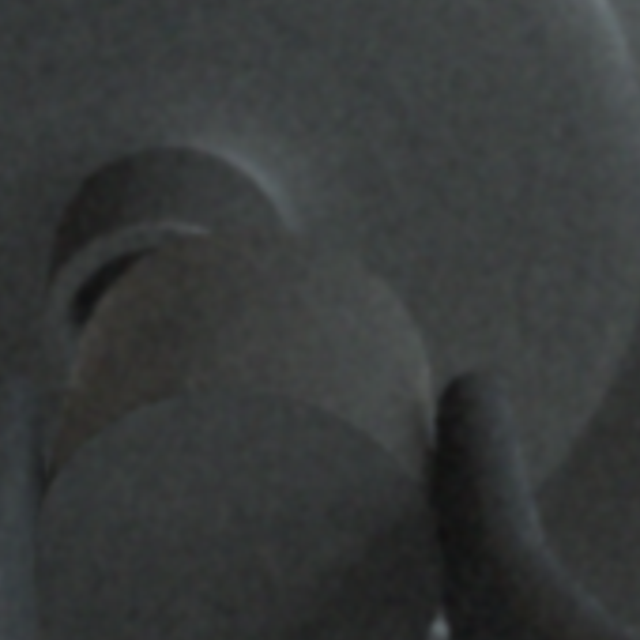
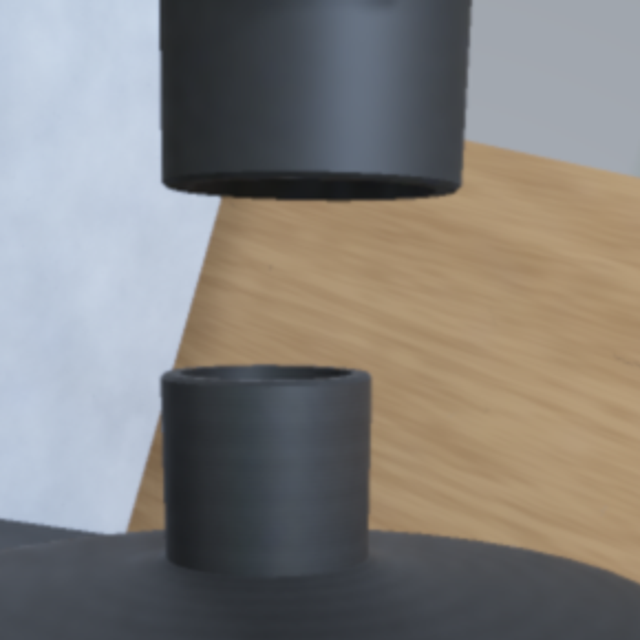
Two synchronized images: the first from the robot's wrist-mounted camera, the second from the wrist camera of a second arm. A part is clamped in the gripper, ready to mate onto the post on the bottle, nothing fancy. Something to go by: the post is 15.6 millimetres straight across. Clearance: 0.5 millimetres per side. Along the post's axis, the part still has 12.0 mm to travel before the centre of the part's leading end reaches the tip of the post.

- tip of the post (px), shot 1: [165, 343]
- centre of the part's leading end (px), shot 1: [252, 391]
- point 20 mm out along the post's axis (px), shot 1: [152, 501]
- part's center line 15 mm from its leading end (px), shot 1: [241, 518]
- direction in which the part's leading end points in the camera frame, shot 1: [0.02, -0.48, 0.88]
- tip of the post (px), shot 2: [266, 372]
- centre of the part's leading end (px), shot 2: [311, 190]
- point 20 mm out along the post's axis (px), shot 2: [265, 65]
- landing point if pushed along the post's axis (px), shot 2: [309, 378]
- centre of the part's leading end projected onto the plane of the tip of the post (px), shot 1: [252, 304]
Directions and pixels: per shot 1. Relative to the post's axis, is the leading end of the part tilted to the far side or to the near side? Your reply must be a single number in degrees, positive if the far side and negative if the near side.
1
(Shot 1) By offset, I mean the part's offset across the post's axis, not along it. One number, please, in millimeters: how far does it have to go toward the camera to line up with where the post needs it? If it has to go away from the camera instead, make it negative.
-3 mm
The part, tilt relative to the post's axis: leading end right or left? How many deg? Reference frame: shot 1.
2° right
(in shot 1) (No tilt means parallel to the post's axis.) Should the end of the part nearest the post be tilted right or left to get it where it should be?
left
